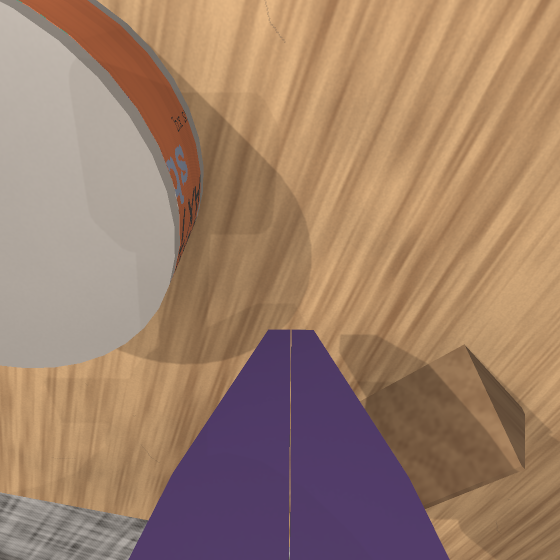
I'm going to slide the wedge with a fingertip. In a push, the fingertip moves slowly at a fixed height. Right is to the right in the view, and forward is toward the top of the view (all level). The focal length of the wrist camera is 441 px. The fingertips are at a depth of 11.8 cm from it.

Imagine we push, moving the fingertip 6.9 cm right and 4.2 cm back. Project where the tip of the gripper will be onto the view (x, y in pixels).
(504, 440)

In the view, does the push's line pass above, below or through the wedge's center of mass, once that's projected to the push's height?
Above it

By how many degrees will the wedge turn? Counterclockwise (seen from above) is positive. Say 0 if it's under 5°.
-41
